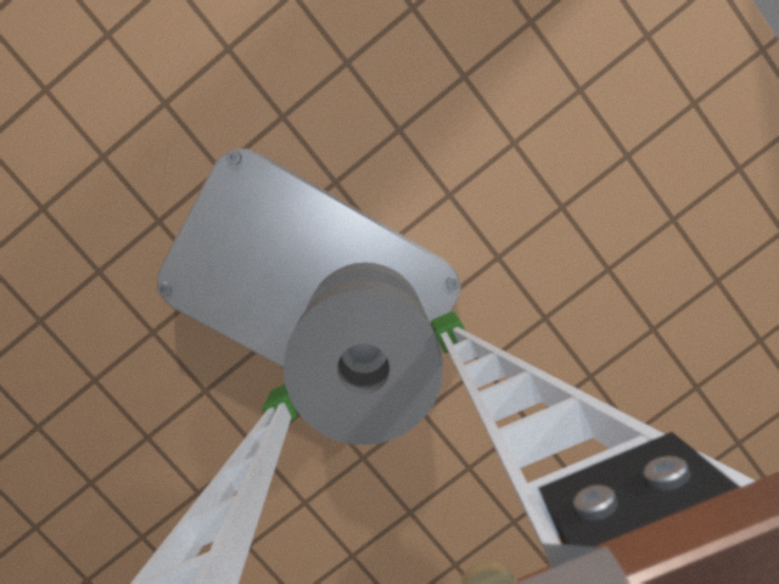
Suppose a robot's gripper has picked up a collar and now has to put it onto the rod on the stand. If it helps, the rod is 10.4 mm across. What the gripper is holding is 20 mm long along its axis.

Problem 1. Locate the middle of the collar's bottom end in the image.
(364,350)

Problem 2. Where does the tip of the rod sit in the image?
(364,347)

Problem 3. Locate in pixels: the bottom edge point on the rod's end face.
(364,363)

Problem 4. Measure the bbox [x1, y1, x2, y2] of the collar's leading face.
[293, 280, 434, 417]

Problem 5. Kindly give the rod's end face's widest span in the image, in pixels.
34

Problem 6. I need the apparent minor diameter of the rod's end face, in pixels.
32

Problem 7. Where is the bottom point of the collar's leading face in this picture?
(364,418)

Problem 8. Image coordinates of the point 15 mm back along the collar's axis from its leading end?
(363,363)

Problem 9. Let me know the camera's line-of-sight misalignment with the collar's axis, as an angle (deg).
15

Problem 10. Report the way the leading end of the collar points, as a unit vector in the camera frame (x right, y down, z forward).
[-0.02, -0.16, 0.99]

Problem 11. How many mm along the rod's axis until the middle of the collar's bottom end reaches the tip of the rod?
Can't tell exactly from nearly end-on: roughly 0 to 9 mm. A look from the side would help.

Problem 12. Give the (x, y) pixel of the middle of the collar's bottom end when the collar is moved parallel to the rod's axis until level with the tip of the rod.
(364,347)

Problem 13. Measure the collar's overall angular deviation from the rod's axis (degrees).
0
